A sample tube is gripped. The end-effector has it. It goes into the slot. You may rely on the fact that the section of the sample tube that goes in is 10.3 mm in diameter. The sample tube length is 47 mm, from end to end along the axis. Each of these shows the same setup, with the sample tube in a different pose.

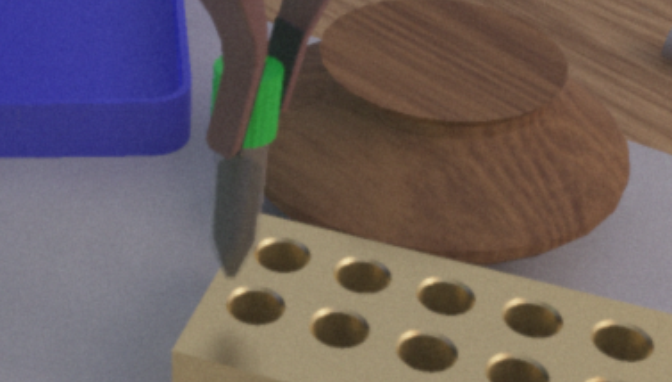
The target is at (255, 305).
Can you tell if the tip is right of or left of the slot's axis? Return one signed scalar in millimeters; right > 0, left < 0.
-5.8
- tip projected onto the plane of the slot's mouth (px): (228, 307)

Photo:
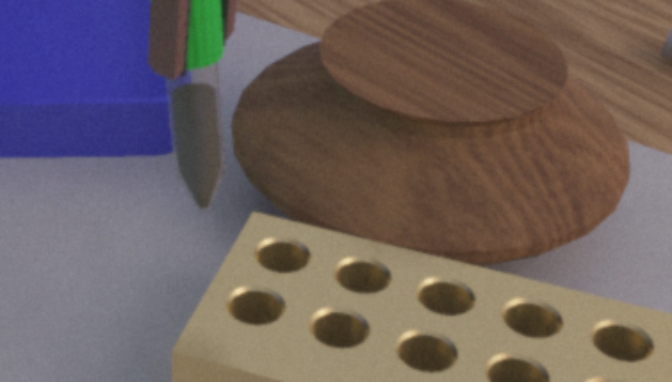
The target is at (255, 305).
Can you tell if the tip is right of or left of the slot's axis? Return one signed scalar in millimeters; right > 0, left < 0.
-12.2
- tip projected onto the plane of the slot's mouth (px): (201, 281)

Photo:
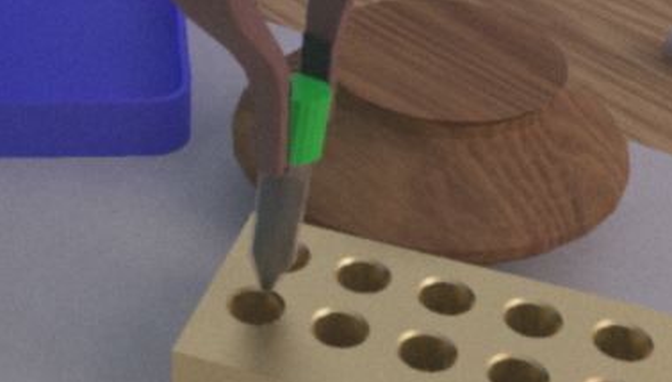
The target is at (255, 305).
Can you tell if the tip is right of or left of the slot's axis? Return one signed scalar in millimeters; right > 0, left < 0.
2.0
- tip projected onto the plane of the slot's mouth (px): (265, 294)

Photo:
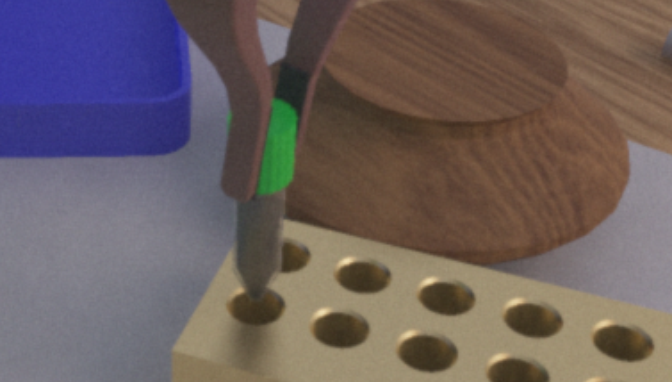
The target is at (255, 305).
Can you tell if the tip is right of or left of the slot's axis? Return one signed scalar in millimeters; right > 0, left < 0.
-0.2
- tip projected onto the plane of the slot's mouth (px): (255, 299)

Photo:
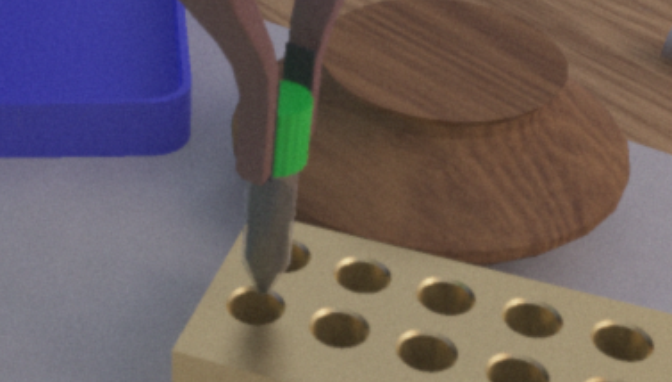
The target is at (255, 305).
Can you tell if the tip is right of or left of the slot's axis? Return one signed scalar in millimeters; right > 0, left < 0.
1.3
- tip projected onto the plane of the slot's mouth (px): (261, 302)

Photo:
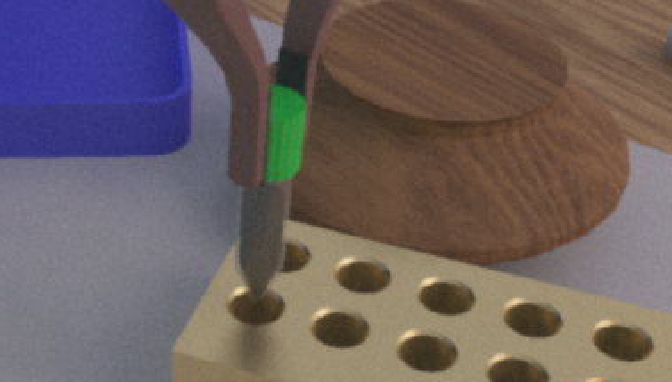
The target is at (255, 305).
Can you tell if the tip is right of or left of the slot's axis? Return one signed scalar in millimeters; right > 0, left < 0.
0.0
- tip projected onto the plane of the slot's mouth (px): (255, 305)
